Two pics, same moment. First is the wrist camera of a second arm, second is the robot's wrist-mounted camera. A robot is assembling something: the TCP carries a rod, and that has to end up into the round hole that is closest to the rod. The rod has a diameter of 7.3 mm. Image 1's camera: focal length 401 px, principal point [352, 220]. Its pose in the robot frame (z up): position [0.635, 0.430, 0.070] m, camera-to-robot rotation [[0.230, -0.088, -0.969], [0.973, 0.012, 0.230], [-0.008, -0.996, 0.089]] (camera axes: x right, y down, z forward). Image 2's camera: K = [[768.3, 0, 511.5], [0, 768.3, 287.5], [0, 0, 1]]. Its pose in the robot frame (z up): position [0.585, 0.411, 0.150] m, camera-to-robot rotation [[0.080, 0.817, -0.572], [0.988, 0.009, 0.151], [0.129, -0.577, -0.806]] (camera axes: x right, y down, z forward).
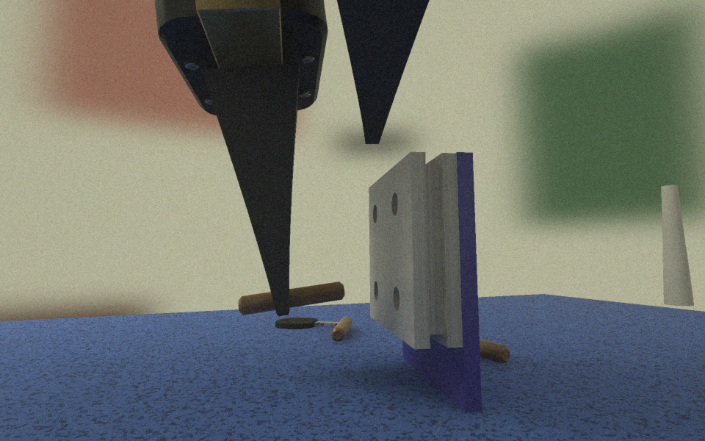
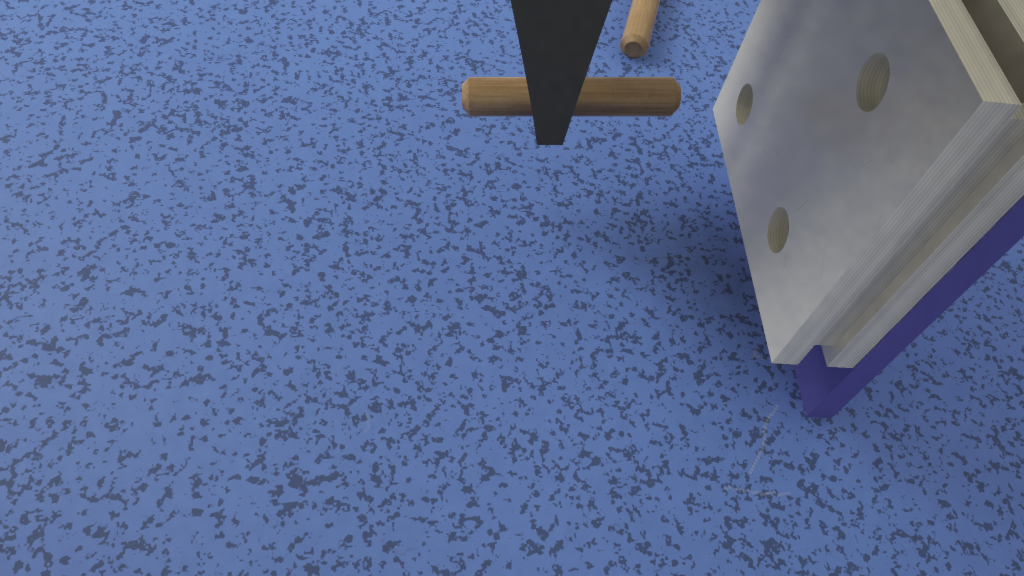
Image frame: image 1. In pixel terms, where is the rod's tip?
[343, 290]
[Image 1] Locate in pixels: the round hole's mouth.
[376, 290]
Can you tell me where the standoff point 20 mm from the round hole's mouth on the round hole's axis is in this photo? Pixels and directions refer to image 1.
[327, 291]
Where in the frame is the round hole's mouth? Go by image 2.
[744, 104]
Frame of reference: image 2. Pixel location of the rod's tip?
[678, 96]
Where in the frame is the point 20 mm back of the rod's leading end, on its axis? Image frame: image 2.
[574, 96]
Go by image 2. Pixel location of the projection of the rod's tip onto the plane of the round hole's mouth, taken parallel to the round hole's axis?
[745, 103]
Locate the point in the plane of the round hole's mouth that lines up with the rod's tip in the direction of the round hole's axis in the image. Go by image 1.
[376, 289]
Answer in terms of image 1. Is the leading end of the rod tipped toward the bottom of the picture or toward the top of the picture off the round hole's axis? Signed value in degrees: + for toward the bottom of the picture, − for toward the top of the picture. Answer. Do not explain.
-7
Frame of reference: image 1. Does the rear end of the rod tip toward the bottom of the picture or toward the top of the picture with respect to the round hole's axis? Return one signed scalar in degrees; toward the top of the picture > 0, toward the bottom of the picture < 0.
-7
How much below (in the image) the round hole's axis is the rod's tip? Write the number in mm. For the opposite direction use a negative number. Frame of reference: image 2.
-0.2
